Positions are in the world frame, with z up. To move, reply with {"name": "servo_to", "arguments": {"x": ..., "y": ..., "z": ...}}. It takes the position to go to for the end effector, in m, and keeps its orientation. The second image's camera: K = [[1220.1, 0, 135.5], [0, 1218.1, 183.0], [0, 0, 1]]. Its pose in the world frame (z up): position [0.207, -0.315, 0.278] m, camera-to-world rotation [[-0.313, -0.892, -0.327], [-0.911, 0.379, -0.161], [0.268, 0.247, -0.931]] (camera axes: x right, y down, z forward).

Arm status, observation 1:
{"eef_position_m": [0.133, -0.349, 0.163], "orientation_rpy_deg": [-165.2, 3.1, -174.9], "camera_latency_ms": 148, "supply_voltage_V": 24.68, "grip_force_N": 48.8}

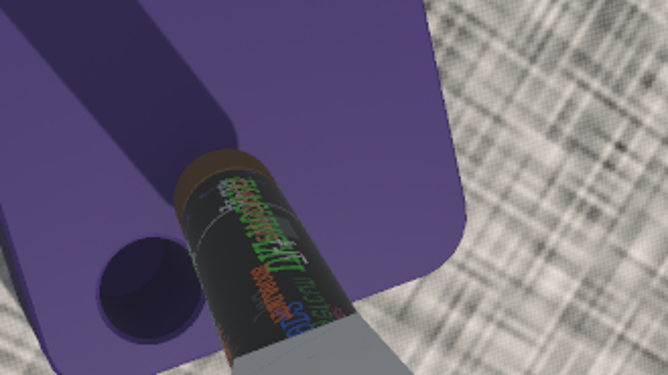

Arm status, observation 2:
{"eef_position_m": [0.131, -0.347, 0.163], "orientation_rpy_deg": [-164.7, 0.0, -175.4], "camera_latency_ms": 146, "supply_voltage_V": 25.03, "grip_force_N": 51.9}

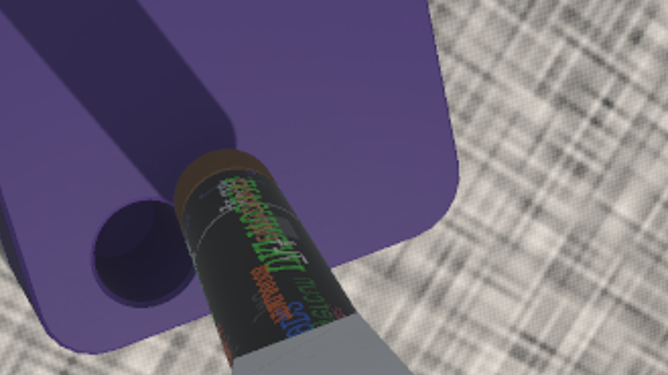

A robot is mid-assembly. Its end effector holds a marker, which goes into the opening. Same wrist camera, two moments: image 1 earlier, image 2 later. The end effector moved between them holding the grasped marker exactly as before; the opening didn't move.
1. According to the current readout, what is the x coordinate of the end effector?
0.131
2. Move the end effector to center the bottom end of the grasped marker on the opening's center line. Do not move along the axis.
{"name": "servo_to", "arguments": {"x": 0.125, "y": -0.332, "z": 0.163}}
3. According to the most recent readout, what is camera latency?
146 ms
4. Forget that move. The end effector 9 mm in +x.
{"name": "servo_to", "arguments": {"x": 0.140, "y": -0.347, "z": 0.163}}
